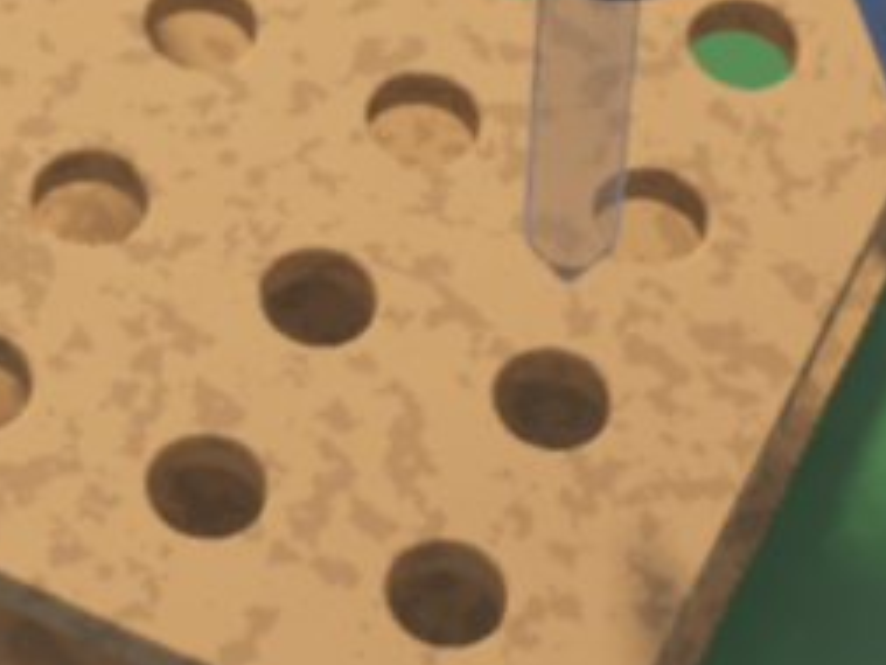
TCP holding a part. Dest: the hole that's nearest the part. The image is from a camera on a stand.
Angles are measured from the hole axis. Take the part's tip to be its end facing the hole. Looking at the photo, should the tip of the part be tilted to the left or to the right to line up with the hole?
To the left.
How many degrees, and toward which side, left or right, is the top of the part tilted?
5 degrees, left
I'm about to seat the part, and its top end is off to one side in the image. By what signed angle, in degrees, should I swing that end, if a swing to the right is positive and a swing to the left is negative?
5°
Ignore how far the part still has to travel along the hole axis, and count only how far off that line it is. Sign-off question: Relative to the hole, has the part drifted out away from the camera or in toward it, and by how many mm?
Out away from the camera, 5.0 mm
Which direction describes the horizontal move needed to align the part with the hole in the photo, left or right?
Right
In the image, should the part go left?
No
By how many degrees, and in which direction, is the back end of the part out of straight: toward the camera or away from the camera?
4°, toward the camera
